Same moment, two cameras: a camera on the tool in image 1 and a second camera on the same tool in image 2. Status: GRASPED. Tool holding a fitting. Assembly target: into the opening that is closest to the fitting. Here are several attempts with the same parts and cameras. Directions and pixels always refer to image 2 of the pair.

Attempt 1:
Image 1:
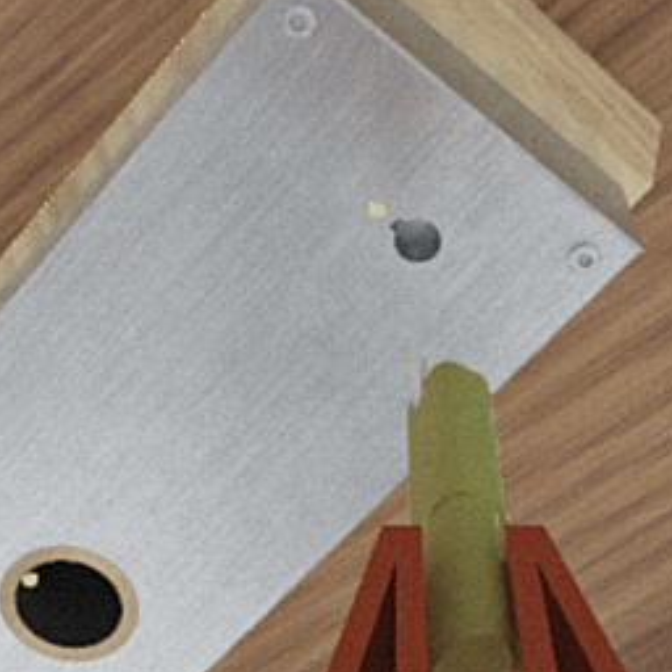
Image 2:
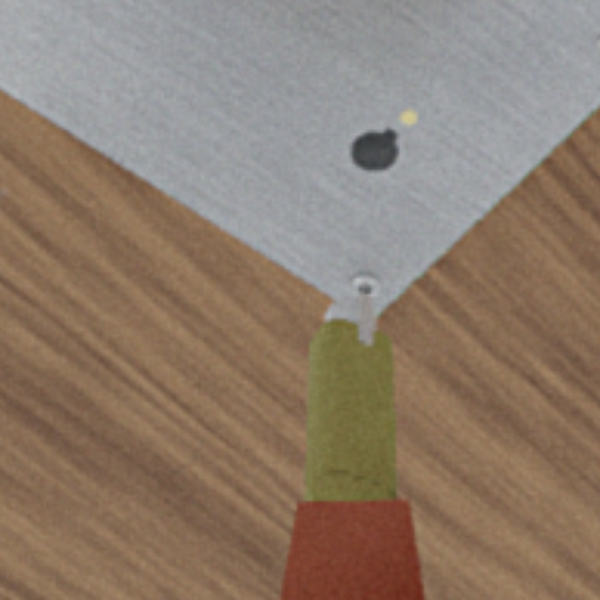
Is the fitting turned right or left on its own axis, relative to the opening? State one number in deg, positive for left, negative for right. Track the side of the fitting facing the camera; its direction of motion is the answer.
12
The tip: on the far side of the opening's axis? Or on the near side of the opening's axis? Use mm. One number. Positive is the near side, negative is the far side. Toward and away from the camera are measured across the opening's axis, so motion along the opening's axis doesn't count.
-4
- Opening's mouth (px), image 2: x=374, y=151
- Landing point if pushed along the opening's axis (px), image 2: x=353, y=176

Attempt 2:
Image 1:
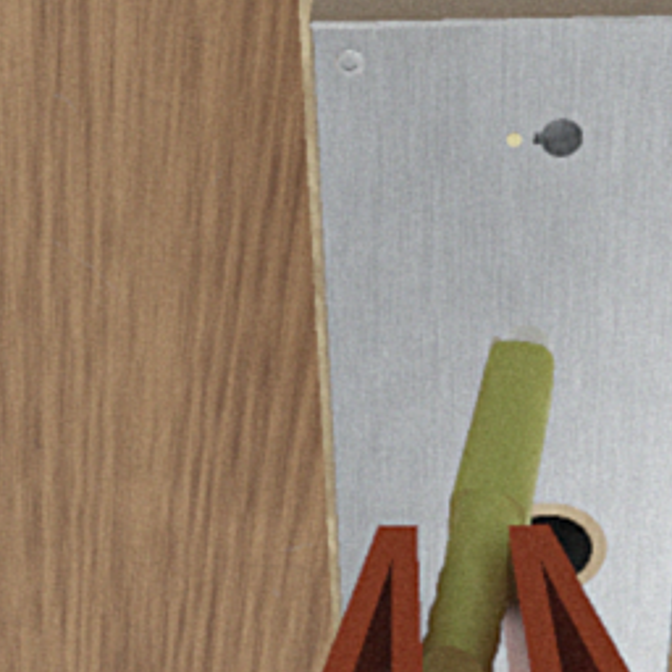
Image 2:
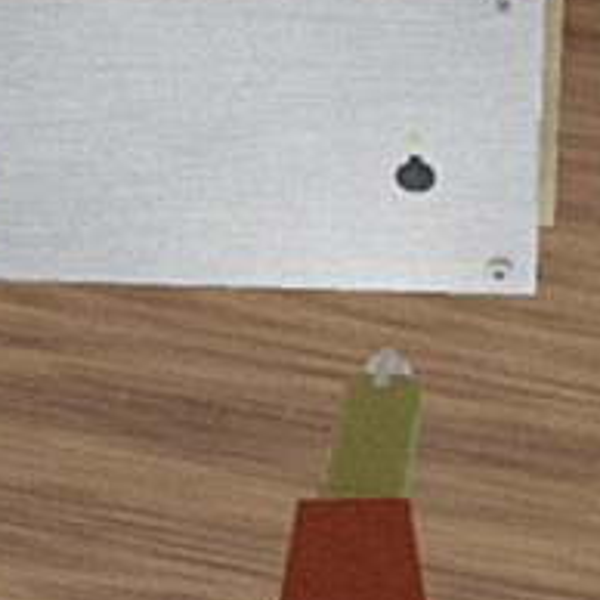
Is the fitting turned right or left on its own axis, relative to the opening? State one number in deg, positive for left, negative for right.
-1
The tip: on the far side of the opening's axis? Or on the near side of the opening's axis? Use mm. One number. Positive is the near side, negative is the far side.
10
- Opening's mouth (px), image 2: x=415, y=177
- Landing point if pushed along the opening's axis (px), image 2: x=419, y=121
